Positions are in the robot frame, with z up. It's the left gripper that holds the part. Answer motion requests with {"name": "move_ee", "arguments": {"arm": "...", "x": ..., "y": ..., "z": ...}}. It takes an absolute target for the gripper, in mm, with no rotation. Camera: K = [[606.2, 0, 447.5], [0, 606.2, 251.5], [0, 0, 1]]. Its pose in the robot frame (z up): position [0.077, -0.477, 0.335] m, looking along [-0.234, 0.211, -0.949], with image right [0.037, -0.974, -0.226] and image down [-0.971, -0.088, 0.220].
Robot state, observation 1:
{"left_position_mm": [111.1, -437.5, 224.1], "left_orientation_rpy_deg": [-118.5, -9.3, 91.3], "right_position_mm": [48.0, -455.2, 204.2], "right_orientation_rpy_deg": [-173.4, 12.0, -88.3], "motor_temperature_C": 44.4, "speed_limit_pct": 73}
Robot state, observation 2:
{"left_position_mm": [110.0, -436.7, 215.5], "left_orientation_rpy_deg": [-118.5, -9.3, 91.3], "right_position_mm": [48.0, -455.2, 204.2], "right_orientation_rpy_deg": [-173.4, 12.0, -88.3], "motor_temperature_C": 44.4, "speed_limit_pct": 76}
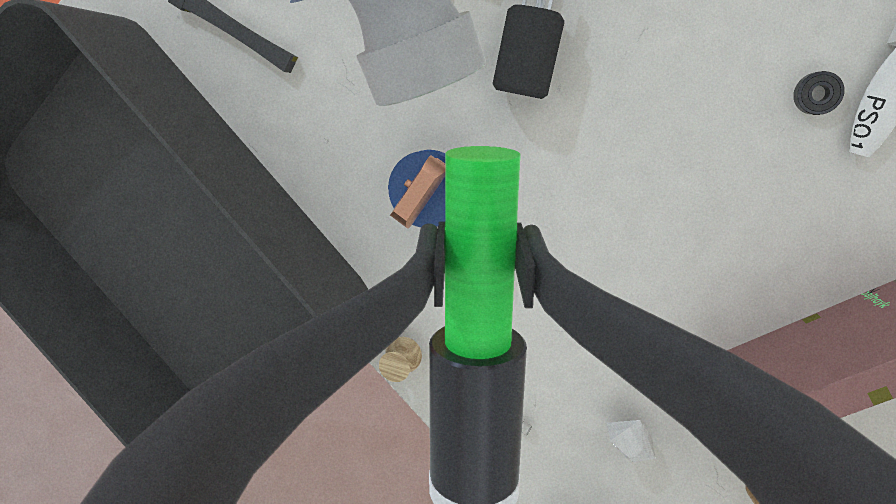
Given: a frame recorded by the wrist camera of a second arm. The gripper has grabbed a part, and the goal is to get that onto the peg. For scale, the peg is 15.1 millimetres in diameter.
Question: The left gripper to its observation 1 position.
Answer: {"name": "move_ee", "arguments": {"arm": "left", "x": 111.1, "y": -437.5, "z": 224.1}}
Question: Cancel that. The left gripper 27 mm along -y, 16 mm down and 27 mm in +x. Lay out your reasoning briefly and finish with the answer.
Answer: Now at [110.0, -436.7, 215.5]
Move by [27.0, -27.0, -16.0]
x: 110.0 + 27.0 = 137.0
y: -436.7 - 27.0 = -463.7
z: 215.5 - 16.0 = 199.5
So: {"name": "move_ee", "arguments": {"arm": "left", "x": 137.0, "y": -463.7, "z": 199.5}}
